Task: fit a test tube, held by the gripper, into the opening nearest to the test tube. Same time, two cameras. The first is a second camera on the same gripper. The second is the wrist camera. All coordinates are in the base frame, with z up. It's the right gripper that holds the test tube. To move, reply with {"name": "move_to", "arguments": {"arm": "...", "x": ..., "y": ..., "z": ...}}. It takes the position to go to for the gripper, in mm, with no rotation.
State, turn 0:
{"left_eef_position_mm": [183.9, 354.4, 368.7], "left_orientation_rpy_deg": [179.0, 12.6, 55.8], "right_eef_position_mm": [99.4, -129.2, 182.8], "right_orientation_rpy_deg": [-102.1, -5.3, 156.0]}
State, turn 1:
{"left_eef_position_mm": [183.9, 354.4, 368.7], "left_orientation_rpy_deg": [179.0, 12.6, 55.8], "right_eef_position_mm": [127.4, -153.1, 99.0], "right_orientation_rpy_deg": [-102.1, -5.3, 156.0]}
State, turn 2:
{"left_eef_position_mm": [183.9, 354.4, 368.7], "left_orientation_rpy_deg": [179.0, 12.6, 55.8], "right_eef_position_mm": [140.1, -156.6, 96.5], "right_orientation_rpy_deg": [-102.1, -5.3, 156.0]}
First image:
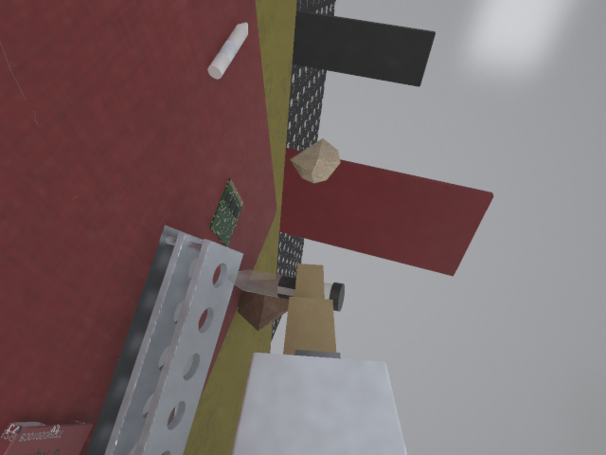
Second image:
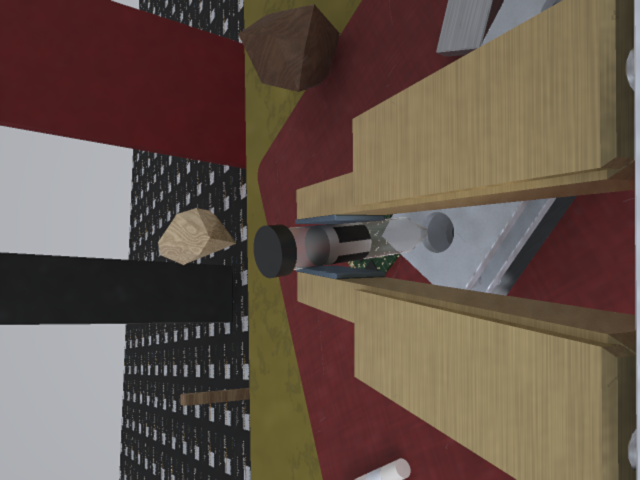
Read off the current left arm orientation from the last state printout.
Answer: [179.0, 12.6, 55.8]
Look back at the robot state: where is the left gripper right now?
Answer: [183.9, 354.4, 368.7]
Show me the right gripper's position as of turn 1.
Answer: [127.4, -153.1, 99.0]
